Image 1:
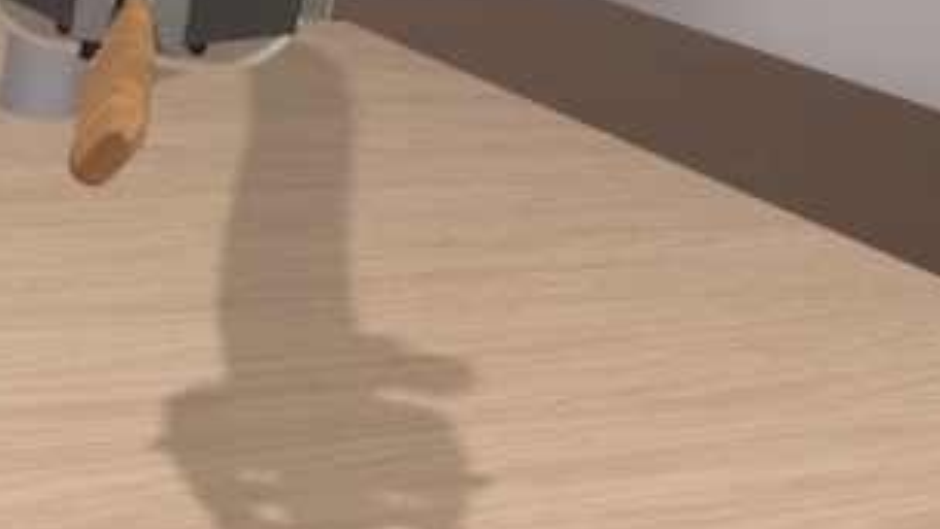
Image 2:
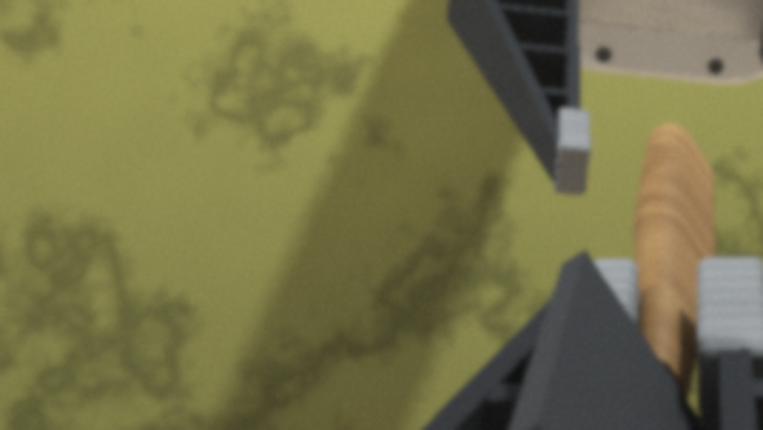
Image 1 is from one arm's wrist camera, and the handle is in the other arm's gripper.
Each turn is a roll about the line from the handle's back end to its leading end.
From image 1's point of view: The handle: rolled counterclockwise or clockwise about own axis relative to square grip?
clockwise
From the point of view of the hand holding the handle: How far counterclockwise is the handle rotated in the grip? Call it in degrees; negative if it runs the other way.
32
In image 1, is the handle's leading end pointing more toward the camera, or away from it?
toward
